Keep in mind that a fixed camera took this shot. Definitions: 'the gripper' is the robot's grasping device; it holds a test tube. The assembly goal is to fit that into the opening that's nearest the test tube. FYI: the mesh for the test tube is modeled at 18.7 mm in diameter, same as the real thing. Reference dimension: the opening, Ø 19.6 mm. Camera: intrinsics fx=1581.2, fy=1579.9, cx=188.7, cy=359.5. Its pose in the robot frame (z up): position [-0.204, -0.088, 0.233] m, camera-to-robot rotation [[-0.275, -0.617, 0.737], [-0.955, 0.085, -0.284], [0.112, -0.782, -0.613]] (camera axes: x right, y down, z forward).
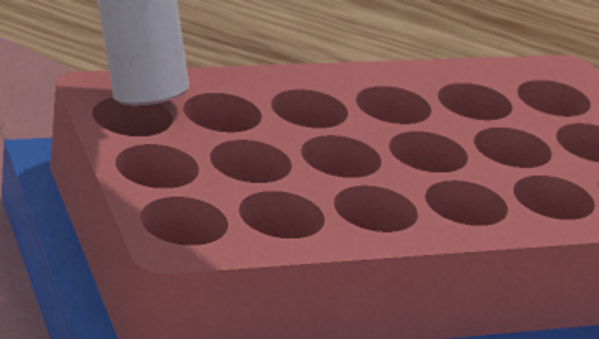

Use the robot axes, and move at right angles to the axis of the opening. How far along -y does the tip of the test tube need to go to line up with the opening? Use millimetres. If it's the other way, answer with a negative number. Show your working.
Move right ≈ -4.1 mm, along [-0.30, -0.95, 0.00]
Move farther from the camera ≈ -4.3 mm, along [0.95, -0.30, 0.00]
y: -4.1 × -0.95 + -4.3 × -0.3 = 5.2 mm
Final answer: -5.2
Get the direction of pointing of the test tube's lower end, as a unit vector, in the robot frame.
[-0.30, -0.17, -0.94]
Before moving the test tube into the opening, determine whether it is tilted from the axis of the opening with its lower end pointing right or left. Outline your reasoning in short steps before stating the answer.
Lower end at (151, 95)
20 mm back along its center line: (139, 13)
If it were straight, that would be at (160, 20)
The difference has a component of 21.7 px left
At about 4.23 px/mm, that's 21.7 / 4.23 = 5.1 mm
Its back end leans asin(5.1 / 20) = 15° that way, so its lower end points right
Final answer: Right
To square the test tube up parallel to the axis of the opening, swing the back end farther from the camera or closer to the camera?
Closer
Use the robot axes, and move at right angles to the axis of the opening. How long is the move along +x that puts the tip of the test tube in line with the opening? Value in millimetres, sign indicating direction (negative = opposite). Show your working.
Move right ≈ -4.1 mm, along [-0.30, -0.95, 0.00]
Move farther from the camera ≈ -4.3 mm, along [0.95, -0.30, 0.00]
x: -4.1 × -0.3 + -4.3 × 0.95 = -2.9 mm
Final answer: -2.9
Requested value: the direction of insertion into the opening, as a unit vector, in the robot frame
[0.00, 0.00, -1.00]
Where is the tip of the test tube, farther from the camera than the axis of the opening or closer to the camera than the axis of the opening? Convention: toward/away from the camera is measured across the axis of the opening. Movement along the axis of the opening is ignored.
Farther
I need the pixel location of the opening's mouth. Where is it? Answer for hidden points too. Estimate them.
(132, 116)
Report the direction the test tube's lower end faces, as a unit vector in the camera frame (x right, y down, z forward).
[0.14, 0.90, 0.41]
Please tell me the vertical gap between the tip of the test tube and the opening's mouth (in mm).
3.9 mm
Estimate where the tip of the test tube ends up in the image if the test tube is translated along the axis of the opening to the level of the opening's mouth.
(150, 109)
